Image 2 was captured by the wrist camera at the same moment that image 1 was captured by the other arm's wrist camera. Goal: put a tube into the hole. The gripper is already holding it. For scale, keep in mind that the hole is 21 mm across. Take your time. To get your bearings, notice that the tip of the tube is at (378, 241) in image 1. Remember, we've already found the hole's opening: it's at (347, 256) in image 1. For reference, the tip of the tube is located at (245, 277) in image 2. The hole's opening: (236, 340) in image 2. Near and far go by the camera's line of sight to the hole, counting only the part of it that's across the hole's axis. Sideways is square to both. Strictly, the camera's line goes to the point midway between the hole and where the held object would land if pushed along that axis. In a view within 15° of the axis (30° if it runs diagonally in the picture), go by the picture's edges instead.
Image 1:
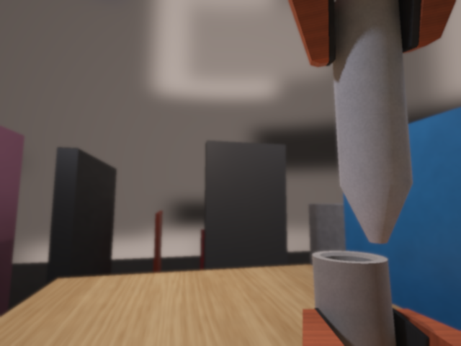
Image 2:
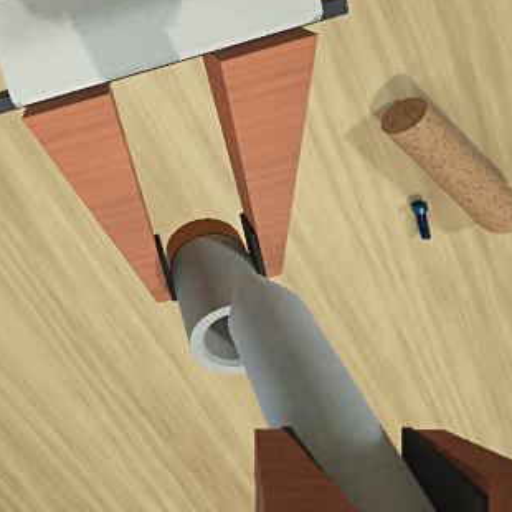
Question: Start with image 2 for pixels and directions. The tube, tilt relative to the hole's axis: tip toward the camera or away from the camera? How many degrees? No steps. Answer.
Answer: away, 5°
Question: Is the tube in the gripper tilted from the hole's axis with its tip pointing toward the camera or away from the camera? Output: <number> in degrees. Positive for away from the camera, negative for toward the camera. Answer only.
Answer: 5
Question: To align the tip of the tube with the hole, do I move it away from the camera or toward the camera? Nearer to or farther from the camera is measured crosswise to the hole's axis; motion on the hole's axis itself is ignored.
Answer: away
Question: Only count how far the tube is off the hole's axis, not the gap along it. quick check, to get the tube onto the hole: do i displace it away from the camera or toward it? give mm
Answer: away from the camera, 34.8 mm
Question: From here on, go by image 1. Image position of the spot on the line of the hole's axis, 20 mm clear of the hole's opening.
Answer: (344, 211)
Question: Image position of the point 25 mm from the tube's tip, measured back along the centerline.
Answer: (372, 164)
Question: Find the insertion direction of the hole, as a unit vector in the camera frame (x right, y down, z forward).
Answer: [0.01, 0.99, -0.15]
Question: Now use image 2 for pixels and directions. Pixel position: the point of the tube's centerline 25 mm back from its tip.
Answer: (277, 338)
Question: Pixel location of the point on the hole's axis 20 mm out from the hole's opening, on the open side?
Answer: (255, 392)
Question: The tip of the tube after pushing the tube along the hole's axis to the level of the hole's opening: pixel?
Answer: (235, 253)
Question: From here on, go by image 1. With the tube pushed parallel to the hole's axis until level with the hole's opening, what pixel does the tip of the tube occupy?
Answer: (381, 276)
